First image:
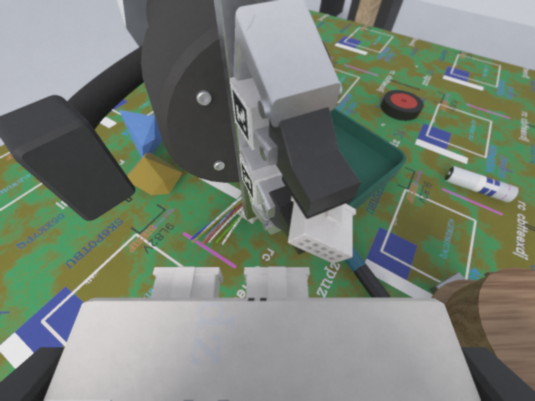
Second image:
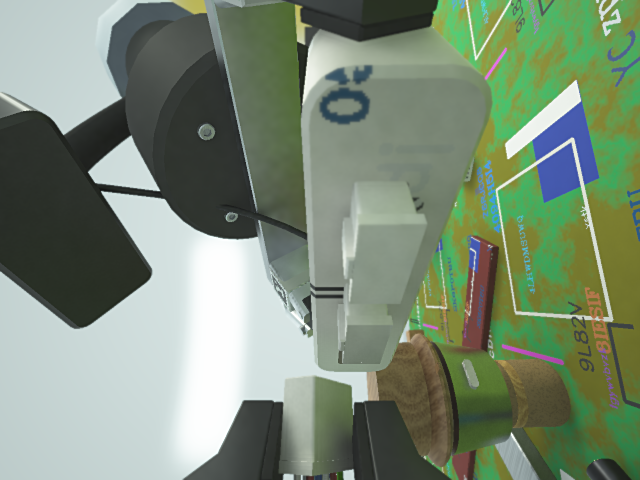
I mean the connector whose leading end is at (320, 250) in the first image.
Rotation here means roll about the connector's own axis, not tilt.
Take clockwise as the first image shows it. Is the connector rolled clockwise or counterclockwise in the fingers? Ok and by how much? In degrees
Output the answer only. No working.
31° clockwise
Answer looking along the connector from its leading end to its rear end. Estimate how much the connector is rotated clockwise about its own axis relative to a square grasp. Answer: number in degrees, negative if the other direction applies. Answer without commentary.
31
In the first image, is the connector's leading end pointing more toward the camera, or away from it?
Toward
